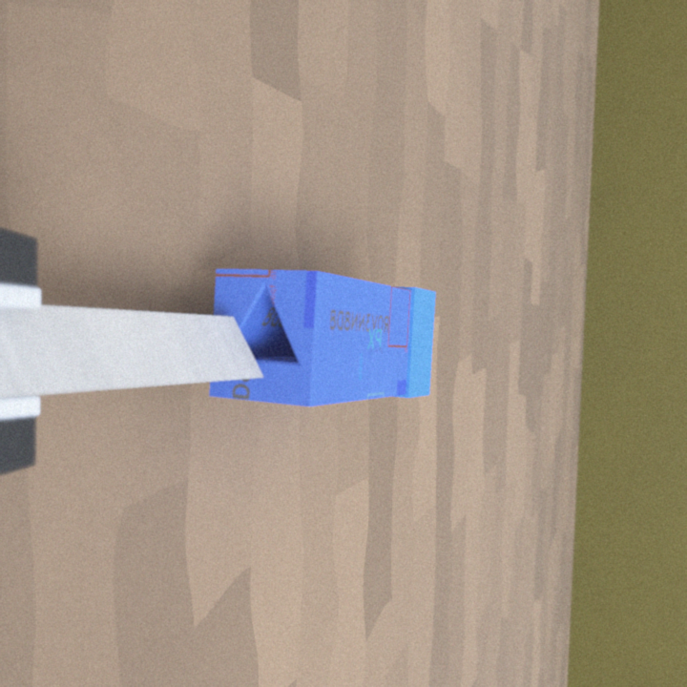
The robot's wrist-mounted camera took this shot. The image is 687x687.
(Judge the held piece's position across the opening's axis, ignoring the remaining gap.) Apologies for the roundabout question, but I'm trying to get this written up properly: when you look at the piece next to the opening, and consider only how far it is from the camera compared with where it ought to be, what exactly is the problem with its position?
It's too far from the camera

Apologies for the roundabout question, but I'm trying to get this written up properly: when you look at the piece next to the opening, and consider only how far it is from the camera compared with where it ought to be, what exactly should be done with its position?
Move it closer to the camera

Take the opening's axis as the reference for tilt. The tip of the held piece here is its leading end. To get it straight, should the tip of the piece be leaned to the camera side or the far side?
Lean it 2° to the camera side.

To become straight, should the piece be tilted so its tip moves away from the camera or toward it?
It should be tilted so its tip moves toward the camera.

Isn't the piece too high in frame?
No

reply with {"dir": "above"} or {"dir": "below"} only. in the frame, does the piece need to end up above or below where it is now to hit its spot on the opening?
{"dir": "above"}

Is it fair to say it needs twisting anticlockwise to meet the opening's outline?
No

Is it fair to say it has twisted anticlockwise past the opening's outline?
Yes

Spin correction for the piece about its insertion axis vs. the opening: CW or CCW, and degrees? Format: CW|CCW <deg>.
CW 3
